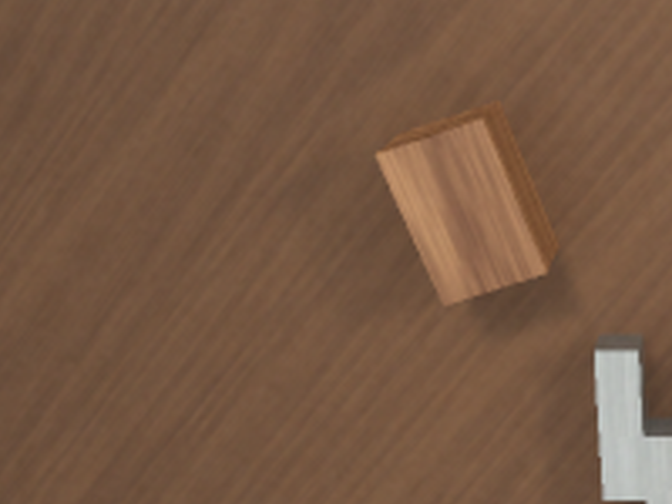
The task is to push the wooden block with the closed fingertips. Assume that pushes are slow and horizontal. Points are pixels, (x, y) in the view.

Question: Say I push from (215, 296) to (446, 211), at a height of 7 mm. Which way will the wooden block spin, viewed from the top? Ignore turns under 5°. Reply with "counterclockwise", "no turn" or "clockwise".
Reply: no turn
